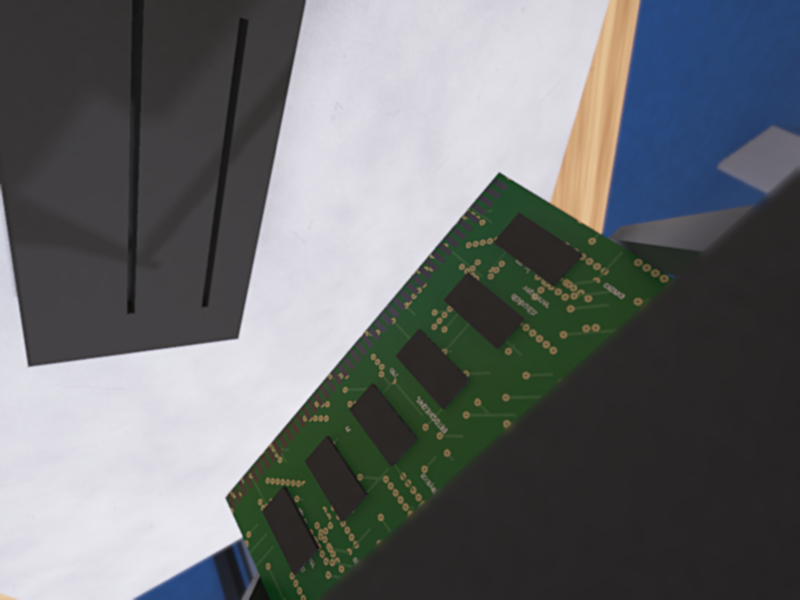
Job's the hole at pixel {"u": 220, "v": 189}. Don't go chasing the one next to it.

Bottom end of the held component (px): (355, 344)
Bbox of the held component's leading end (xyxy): [230, 180, 493, 489]
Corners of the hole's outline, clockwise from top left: (238, 24), (247, 27), (208, 303), (201, 303)
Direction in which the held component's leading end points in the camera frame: [-0.59, -0.59, 0.56]
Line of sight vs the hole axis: 32°
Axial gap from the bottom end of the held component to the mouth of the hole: 70.5 mm
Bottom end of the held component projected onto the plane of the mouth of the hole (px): (247, 180)
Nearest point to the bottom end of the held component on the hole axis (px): (320, 361)

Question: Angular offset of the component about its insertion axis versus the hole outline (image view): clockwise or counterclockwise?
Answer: clockwise

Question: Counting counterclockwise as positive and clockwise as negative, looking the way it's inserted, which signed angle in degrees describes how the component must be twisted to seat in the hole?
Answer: 30°
